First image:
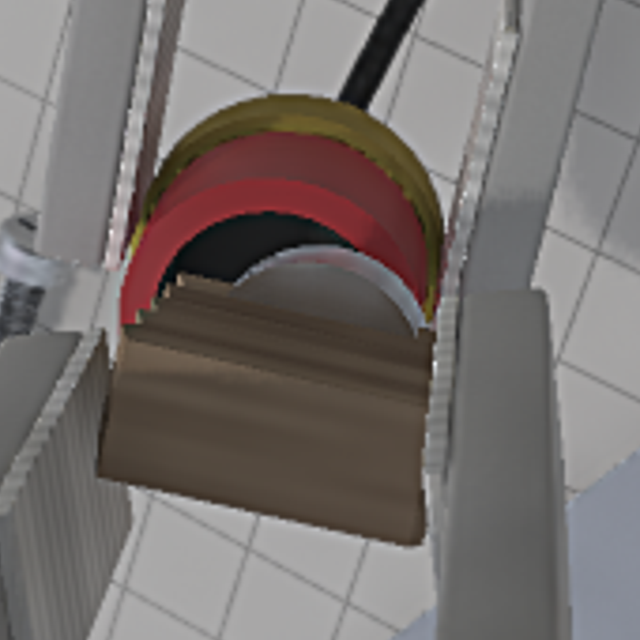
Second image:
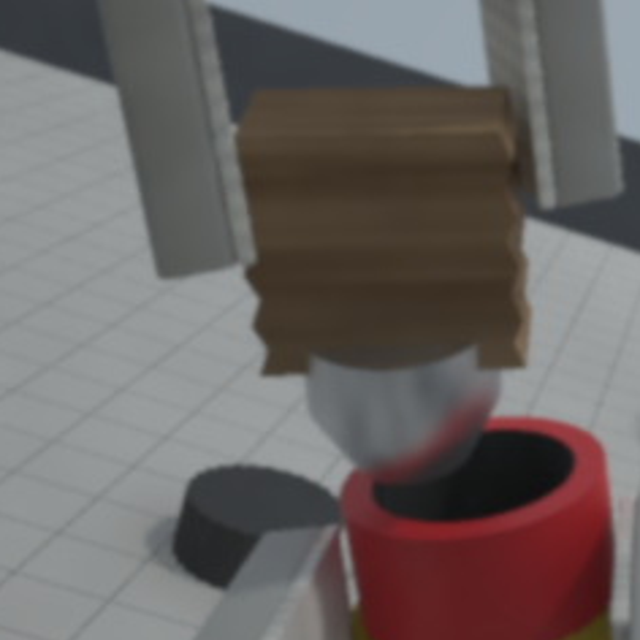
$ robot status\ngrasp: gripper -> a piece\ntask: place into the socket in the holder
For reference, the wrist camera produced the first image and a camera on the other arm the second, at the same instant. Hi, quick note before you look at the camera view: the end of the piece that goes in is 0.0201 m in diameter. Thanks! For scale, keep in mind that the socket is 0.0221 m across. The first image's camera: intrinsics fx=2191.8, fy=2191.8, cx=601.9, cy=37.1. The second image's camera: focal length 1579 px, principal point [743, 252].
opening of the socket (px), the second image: [474, 473]
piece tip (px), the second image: [412, 448]
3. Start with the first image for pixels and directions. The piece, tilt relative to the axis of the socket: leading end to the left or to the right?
right
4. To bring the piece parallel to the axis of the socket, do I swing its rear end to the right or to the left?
right
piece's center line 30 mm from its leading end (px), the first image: [284, 415]
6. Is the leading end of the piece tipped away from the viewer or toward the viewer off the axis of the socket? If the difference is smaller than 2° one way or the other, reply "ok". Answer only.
away
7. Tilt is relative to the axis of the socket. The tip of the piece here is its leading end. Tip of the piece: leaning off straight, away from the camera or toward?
Away
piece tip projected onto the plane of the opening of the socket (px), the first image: [333, 322]
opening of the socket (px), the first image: [270, 321]
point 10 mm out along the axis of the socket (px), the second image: [461, 388]
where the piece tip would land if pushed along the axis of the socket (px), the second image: [418, 483]
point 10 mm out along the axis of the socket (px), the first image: [258, 363]
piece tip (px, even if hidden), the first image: [330, 339]
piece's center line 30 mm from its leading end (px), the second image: [384, 197]
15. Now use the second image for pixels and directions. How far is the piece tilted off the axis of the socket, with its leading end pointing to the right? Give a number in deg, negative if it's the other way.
-3
